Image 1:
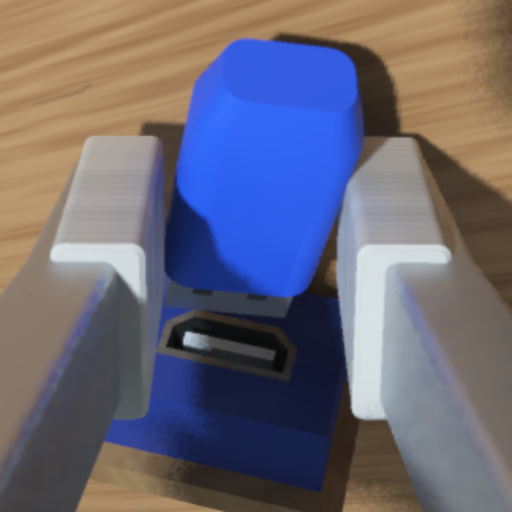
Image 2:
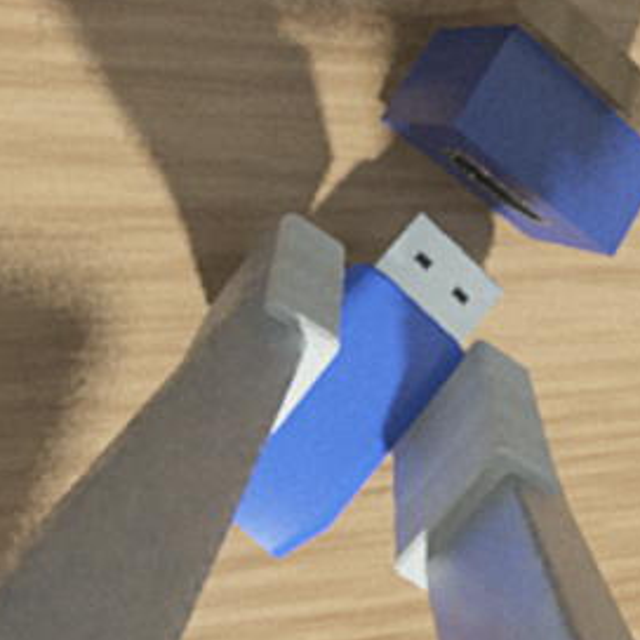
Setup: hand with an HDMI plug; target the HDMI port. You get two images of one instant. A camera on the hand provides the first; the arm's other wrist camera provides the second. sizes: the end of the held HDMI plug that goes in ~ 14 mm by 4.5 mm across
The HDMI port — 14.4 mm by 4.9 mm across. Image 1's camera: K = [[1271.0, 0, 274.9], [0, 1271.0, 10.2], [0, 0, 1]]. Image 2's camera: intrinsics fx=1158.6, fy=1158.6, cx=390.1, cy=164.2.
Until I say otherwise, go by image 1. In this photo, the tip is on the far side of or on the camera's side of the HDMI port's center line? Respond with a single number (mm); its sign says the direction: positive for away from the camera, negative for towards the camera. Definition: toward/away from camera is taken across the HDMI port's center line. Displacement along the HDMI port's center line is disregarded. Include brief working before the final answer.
Image 1: tip at (224, 295), HDMI port at (229, 342)
Image 2: tip at (457, 251), HDMI port at (494, 187)
Let g be the gap along the axis, d the offset away from image 1's camera, and s the offset to the right in image 1
s ≈ -0.4 mm
In image 1 it looks 5.2 mm out along the axis: 0.52 g + 0.86 d = 5.2
In image 2 it looks 8.9 mm out along the axis: 0.97 g + 0.22 d - 0.06 s = 8.9
Solving: g = 9.0 mm, d = 0.6 mm
Answer: +0.6
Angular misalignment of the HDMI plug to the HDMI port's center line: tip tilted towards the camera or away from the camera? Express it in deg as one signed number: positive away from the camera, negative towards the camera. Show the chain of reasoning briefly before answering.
Tip at (224, 295)
30 mm back along its center line: (270, 140)
If it were straight, that would be at (222, 126)
The difference has a component of 11.4 px towards the camera
At about 7.74 px/mm, that's 11.4 / 7.74 = 1.5 mm
Its rear end leans asin(1.5 / 30) = 3° that way, so its tip points away from the camera
Answer: +3
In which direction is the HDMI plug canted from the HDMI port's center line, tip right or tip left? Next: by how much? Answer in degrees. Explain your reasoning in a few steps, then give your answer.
Tip at (224, 295)
30 mm back along its center line: (270, 140)
If it were straight, that would be at (222, 126)
The difference has a component of 48.3 px right
At about 10.09 px/mm, that's 48.3 / 10.09 = 4.8 mm
Its rear end leans asin(4.8 / 30) = 9° that way, so its tip points left
Answer: 9 degrees left
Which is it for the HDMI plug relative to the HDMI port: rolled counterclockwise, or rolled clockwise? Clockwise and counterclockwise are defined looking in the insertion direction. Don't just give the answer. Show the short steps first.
Across its tip, its midline runs from (164, 290) to (284, 301)
Matched to the HDMI port, that would run from (167, 278) to (282, 313)
So it's rolled about 14° counterclockwise
Answer: counterclockwise
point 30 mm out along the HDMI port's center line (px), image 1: (227, 188)
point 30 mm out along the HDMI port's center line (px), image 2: (364, 401)
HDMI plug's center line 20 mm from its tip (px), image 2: (350, 379)
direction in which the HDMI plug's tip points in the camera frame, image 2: [0.64, -0.72, 0.27]
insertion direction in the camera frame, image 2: [0.52, -0.83, 0.20]
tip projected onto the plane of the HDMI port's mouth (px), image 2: (495, 189)
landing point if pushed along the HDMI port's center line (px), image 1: (225, 337)
